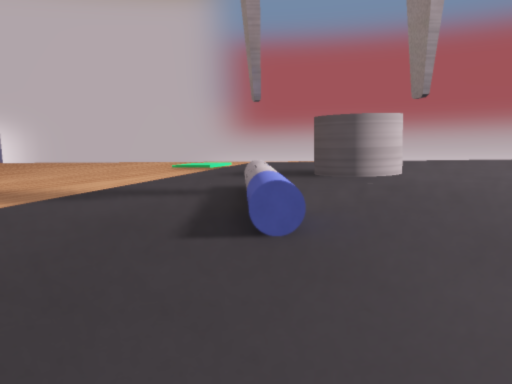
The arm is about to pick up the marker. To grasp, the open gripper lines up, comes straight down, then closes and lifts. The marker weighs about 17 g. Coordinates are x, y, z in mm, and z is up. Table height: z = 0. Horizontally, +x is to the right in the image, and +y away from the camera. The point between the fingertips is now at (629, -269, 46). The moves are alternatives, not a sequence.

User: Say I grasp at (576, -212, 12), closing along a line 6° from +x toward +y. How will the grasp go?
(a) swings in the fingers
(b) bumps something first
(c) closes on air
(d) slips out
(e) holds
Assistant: c

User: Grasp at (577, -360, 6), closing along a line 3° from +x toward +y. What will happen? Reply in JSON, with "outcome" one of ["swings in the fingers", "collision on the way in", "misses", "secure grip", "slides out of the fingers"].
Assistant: {"outcome": "secure grip"}

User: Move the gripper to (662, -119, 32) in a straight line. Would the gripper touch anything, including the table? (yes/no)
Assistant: yes

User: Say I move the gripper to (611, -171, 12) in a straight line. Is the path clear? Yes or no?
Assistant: No

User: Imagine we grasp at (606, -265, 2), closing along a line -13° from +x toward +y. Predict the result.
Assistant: It's held firmly, and lifts cleanly.

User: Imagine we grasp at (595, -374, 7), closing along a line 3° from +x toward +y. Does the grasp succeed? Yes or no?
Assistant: No
